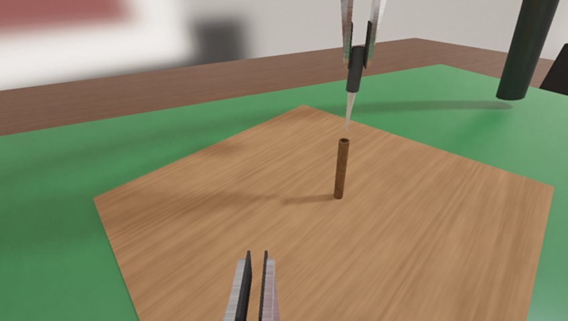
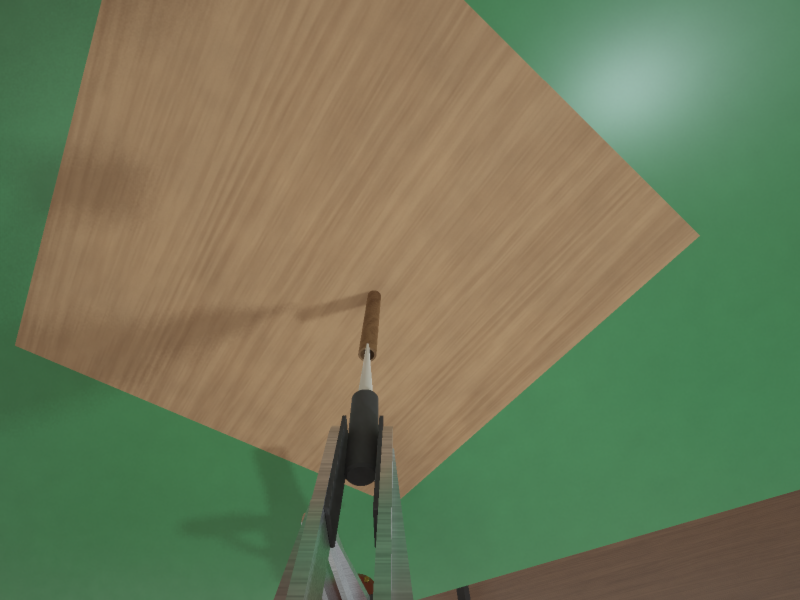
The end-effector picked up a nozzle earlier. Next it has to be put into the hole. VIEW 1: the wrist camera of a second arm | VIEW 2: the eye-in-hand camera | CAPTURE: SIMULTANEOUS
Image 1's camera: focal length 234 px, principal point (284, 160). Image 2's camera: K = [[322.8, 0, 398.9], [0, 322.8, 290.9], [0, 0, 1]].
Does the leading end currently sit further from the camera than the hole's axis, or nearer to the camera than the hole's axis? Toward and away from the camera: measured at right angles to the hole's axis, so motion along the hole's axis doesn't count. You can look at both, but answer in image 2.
nearer
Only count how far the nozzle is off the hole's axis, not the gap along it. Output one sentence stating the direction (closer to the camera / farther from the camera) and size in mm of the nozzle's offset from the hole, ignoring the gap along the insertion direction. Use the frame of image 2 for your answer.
The nozzle is 11.1 mm closer to the camera.
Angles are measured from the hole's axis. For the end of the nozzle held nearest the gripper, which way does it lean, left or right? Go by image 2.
right
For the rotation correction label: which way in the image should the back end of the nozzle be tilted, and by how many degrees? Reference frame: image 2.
Left, 2.5°
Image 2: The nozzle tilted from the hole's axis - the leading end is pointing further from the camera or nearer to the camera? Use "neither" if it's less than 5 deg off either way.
neither
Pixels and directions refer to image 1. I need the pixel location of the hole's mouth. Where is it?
(344, 140)
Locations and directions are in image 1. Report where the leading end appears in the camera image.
(345, 131)
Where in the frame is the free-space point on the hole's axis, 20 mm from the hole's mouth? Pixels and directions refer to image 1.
(346, 123)
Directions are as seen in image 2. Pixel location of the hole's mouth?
(367, 354)
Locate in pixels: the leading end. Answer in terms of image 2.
(367, 344)
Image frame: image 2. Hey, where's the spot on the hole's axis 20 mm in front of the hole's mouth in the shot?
(364, 376)
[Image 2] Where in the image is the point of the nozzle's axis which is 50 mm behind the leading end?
(364, 407)
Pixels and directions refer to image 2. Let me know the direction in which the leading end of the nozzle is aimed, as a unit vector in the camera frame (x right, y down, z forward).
[-0.06, -0.42, 0.90]
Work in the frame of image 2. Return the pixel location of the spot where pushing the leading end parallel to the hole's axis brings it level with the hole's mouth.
(368, 339)
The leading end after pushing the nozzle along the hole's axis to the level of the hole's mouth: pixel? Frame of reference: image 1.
(345, 135)
